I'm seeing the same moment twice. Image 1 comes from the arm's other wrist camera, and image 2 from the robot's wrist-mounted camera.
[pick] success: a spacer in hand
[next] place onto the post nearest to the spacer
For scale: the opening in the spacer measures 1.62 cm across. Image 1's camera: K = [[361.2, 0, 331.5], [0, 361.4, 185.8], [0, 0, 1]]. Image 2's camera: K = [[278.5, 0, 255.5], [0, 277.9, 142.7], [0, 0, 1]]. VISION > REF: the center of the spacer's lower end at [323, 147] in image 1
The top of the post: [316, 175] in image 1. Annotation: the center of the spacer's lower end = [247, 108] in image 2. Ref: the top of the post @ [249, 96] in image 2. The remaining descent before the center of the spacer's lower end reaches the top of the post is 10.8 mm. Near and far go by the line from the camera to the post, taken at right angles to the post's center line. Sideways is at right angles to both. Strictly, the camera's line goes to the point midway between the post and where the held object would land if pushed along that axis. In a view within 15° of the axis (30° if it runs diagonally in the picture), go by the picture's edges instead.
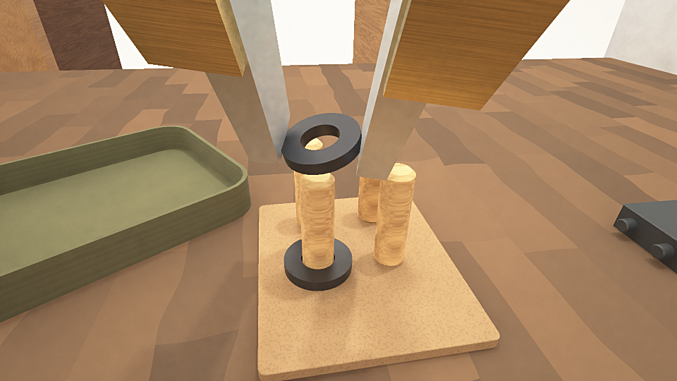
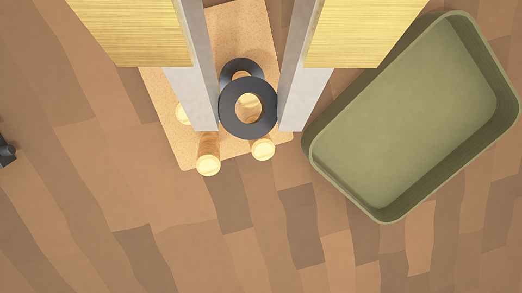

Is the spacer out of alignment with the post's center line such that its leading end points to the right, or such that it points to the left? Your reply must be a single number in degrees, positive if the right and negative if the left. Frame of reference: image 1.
13
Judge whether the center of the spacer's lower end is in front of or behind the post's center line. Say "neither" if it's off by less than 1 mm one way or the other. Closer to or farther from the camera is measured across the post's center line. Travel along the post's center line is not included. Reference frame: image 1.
behind
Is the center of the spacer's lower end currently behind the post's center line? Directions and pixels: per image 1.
yes
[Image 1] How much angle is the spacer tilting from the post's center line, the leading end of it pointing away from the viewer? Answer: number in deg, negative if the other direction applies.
13
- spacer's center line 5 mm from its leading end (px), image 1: [320, 138]
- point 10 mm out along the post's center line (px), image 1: [316, 153]
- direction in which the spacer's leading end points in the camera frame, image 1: [0.20, 0.70, 0.69]
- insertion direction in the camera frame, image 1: [-0.01, 0.86, 0.51]
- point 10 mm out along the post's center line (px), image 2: [251, 100]
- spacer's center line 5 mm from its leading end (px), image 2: [250, 108]
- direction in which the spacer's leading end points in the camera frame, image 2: [-0.31, -0.13, 0.94]
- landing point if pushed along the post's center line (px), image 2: [245, 103]
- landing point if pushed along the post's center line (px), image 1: [323, 171]
